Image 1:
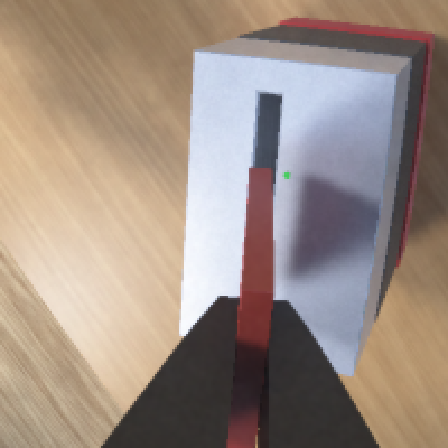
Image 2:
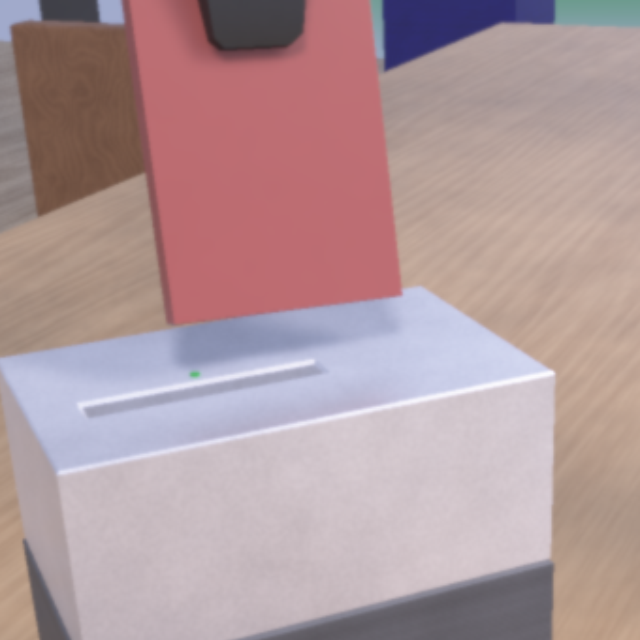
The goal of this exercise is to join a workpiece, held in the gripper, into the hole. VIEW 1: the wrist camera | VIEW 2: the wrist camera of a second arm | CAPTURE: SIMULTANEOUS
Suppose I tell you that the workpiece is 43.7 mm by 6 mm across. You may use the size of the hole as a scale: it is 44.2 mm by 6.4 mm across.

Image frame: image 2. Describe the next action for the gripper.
Tilt the workpiece's back end 3° right and 17° closer to the camera, pivoting on its tip. Shift the workpiece 15.8 mm left and 7.1 mm closer to the camera. Then push it straight in.
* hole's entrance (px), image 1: (264, 171)
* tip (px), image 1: (254, 243)
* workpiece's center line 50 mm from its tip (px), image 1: (250, 341)
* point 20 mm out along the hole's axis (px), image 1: (241, 191)
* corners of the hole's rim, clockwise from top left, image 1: (259, 92), (281, 95), (268, 246), (247, 241)
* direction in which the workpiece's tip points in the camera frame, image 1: [0.14, -0.34, 0.93]
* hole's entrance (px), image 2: (205, 387)
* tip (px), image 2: (287, 310)
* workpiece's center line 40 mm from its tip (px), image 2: (258, 85)
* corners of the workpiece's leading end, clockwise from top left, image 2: (166, 325), (390, 296), (402, 296), (174, 325)
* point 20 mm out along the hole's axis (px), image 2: (195, 281)
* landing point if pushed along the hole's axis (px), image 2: (291, 367)
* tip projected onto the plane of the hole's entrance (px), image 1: (266, 229)
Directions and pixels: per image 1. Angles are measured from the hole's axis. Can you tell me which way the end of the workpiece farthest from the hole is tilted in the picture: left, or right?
Right
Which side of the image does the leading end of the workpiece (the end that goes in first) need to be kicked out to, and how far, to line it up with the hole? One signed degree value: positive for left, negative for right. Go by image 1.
-17°
